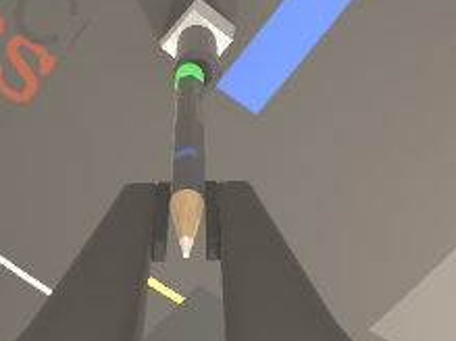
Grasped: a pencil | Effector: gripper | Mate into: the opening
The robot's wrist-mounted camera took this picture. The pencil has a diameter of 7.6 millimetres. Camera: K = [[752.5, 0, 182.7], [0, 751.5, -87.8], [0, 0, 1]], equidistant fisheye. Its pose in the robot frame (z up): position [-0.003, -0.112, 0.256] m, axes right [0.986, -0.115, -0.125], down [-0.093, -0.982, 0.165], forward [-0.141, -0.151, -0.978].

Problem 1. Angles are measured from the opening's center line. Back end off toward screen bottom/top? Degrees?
Toward screen bottom, 5.7°
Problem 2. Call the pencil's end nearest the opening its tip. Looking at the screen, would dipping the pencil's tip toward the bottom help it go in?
Yes
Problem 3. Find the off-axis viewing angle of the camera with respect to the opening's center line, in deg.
14.2°
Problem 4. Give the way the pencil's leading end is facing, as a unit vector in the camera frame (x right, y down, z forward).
[0.01, -0.13, 0.99]
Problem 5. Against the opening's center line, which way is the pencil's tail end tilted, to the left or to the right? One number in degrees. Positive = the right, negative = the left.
+0.1
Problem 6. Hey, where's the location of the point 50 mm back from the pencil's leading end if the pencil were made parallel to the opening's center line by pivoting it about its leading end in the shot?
[187, 131]
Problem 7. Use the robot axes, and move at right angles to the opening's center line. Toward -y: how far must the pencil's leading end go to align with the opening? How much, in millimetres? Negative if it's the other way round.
+0.3
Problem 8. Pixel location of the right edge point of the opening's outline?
[211, 73]
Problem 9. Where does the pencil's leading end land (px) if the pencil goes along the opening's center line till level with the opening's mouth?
[189, 73]
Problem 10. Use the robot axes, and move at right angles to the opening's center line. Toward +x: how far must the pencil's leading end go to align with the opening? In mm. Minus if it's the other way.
+2.1
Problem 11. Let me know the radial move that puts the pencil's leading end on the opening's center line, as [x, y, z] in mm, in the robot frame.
[2.1, -0.3, -0.2]
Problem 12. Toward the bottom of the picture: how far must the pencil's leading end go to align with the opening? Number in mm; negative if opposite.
+0.1
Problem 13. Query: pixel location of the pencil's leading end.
[189, 75]
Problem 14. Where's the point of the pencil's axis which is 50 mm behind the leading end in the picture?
[188, 152]
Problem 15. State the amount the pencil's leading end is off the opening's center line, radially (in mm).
2.1 mm
